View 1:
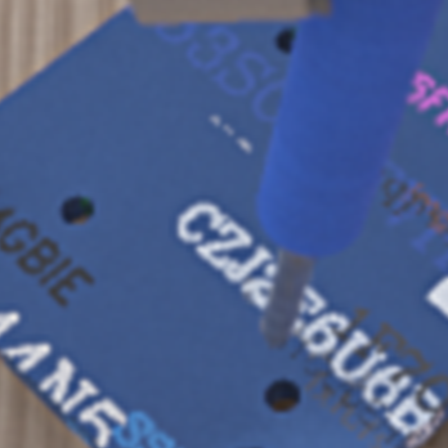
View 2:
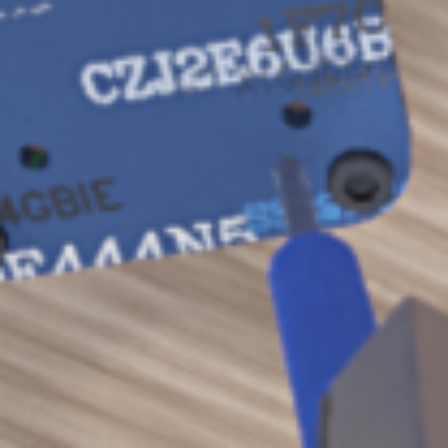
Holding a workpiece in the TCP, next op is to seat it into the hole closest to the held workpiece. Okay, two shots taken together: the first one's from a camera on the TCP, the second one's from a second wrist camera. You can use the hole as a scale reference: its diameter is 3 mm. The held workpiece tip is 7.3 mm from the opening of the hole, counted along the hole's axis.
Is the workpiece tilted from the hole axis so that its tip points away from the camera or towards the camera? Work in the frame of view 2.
Away
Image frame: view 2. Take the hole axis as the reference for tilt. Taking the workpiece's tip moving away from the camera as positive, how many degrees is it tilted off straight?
8°
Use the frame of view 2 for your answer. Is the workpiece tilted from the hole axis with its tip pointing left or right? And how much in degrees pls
Left, 8°
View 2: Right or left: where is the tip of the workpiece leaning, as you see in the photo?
left
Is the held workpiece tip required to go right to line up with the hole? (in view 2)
Yes
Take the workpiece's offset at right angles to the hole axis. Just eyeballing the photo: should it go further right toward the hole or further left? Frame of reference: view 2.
It should go further right.
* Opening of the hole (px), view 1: (282, 395)
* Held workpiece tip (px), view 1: (271, 347)
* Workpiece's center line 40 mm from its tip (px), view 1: (348, 82)
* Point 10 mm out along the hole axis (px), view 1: (274, 338)
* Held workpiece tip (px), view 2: (284, 154)
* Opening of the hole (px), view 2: (297, 115)
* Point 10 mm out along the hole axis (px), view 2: (291, 169)
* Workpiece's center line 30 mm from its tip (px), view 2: (323, 309)
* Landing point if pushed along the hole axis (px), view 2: (288, 115)
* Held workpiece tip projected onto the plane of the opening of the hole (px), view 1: (277, 388)
